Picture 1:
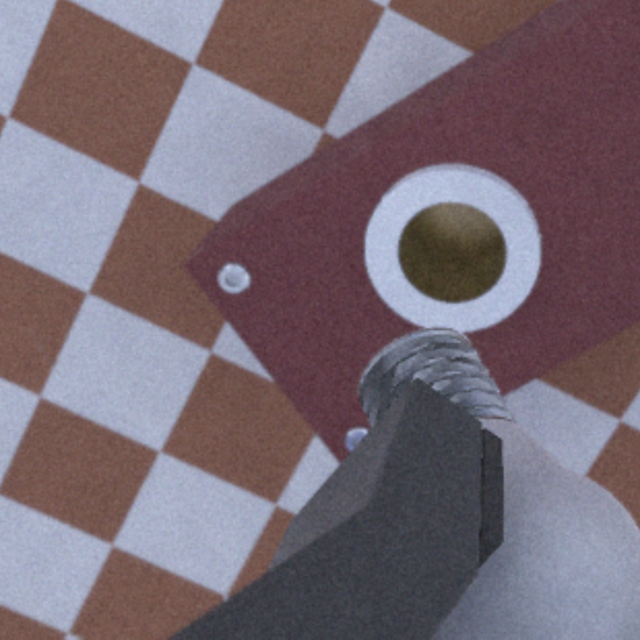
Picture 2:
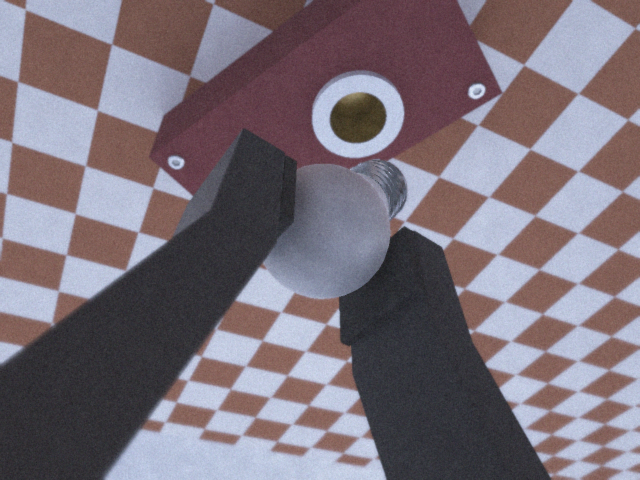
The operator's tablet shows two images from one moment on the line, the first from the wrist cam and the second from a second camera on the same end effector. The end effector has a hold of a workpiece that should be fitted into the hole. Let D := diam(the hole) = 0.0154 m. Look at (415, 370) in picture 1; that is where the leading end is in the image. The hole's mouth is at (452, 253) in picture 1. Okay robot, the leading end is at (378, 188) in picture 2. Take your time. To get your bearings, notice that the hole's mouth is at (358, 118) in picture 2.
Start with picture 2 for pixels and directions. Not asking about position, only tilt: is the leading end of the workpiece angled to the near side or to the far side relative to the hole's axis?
Far side

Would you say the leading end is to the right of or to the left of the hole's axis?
Right

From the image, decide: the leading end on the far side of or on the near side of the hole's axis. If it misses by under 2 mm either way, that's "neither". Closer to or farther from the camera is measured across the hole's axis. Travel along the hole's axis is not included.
neither

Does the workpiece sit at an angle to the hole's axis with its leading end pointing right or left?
Right
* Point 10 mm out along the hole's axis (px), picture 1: (445, 283)
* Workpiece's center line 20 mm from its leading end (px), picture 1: (489, 516)
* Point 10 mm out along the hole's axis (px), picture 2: (362, 138)
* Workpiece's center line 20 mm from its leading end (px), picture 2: (343, 215)
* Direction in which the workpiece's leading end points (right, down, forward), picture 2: [0.43, -0.34, 0.83]
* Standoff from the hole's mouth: 31.9 mm
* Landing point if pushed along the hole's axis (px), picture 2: (362, 117)
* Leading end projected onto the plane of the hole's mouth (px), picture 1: (443, 255)
